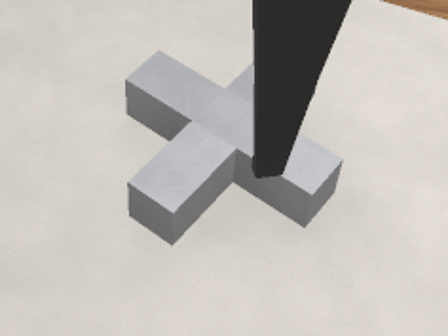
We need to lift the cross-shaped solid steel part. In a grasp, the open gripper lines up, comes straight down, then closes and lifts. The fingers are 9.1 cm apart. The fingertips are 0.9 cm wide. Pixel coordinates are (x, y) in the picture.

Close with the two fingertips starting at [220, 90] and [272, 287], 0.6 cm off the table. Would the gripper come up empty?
No.
